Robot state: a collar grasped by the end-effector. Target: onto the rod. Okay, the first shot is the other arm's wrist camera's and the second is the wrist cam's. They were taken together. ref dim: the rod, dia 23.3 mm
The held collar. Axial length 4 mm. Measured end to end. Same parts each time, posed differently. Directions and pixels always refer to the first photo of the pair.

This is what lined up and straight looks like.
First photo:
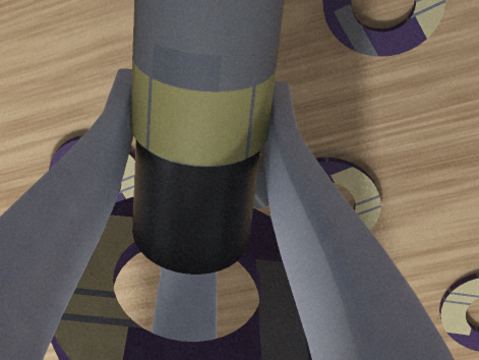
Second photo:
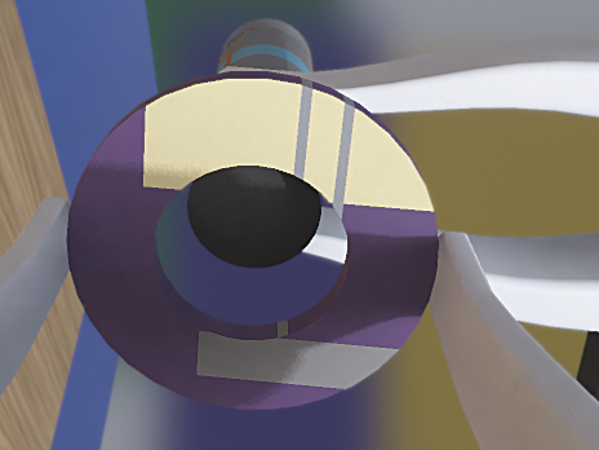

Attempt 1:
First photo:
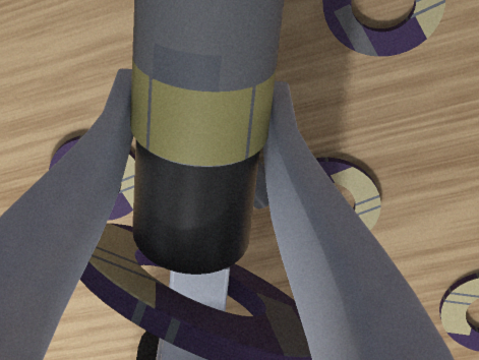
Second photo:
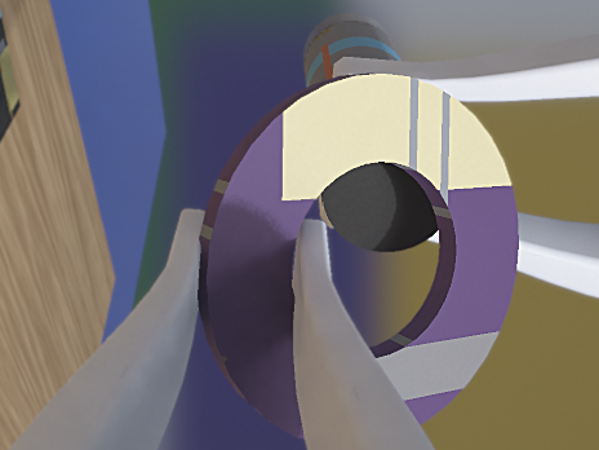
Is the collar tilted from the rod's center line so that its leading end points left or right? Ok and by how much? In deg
right, 16°

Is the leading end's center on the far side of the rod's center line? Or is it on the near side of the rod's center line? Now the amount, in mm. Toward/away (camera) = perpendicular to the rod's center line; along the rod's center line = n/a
far side, 5.9 mm
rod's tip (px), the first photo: (191, 230)

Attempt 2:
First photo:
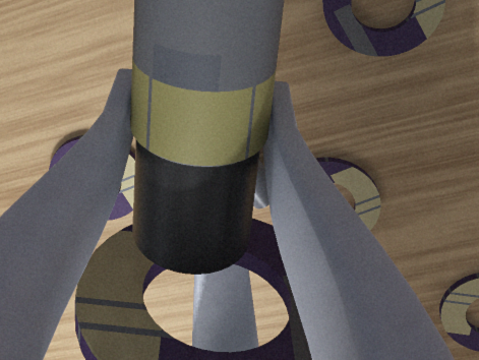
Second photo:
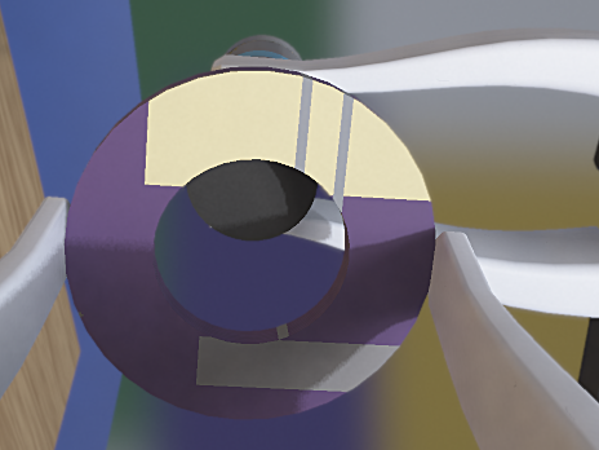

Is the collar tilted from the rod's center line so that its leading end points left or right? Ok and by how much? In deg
0°

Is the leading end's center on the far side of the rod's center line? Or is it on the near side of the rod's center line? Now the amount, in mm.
near side, 0.5 mm
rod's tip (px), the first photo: (191, 230)

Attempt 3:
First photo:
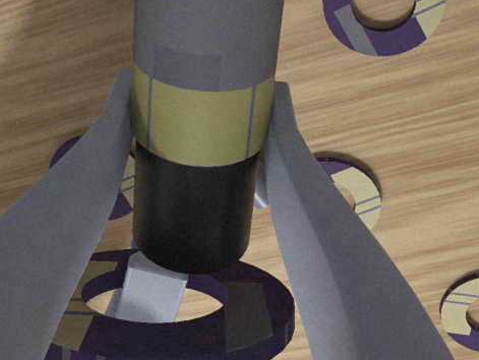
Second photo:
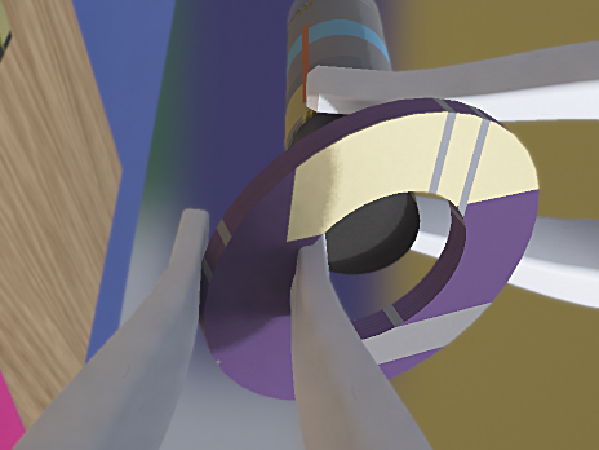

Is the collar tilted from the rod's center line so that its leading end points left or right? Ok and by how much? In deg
left, 3°
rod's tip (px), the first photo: (191, 230)

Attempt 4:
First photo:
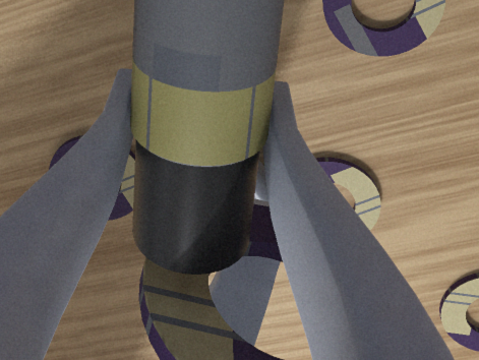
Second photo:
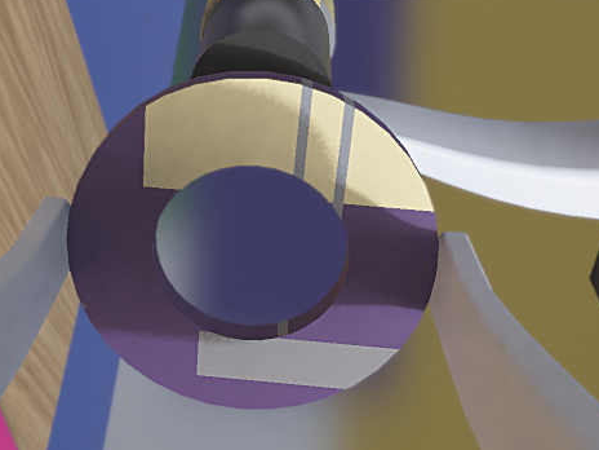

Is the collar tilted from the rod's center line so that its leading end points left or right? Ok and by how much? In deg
right, 9°
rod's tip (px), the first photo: (191, 230)
